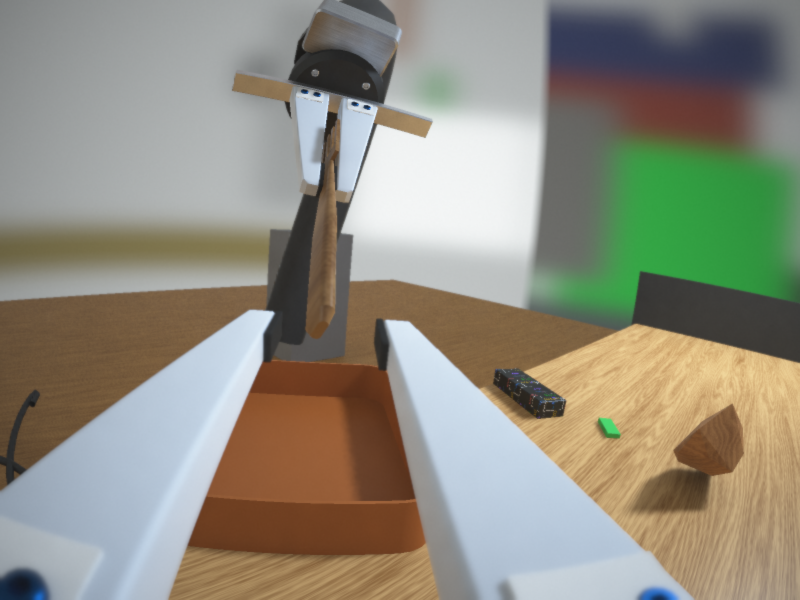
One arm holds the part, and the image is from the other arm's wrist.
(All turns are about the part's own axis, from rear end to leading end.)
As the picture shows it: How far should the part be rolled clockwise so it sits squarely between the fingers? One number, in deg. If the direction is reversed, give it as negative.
-10
